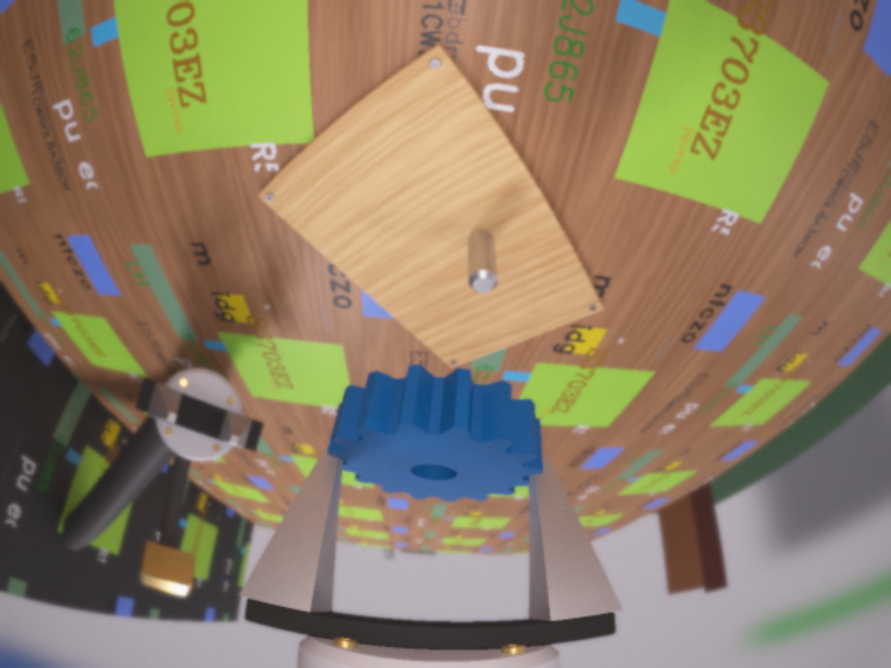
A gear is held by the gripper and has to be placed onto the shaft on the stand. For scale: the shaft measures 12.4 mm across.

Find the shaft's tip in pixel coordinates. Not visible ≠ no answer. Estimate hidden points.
(483, 285)
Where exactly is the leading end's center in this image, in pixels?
(438, 424)
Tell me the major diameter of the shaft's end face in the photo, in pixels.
20 px
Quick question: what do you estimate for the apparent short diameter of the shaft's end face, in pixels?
15 px
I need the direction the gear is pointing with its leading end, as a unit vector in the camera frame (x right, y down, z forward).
[0.08, -0.75, 0.65]
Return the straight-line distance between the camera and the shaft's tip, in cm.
15.6 cm
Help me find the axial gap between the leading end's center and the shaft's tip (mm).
64.4 mm
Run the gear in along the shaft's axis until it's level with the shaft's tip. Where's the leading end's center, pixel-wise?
(447, 277)
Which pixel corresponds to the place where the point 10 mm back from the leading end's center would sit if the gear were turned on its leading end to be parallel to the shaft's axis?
(436, 455)
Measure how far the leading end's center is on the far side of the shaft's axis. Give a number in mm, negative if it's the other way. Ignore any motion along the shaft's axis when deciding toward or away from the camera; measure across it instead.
-4.0
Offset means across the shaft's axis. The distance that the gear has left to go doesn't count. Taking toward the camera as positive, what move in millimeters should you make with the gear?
-4.0 mm
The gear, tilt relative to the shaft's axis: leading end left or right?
right
